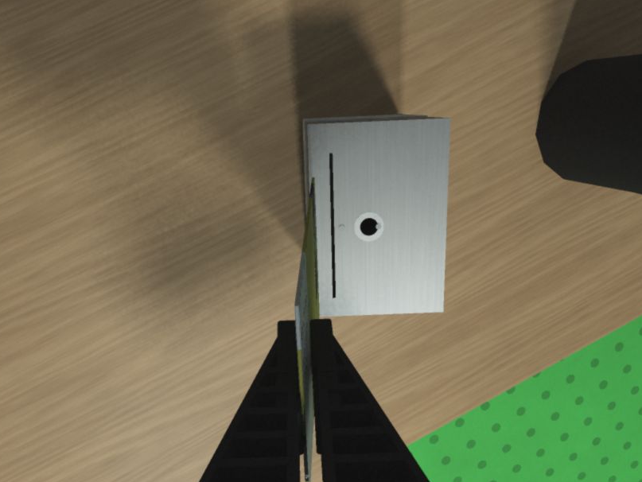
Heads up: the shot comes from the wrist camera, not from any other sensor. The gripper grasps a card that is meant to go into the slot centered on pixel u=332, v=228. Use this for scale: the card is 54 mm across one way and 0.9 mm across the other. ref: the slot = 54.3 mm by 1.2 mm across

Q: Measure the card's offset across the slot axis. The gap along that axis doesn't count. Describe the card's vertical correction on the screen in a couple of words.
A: Move it up
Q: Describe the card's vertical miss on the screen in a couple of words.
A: Too far down
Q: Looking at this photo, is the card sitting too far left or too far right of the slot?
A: It's sitting too far left.
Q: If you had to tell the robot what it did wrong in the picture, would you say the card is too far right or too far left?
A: I'd say it's too far left.
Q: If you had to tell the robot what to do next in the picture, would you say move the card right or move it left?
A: I'd say move it right.
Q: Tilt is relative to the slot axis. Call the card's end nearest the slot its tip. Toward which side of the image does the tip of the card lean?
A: Right
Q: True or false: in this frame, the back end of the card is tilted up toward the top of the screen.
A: False
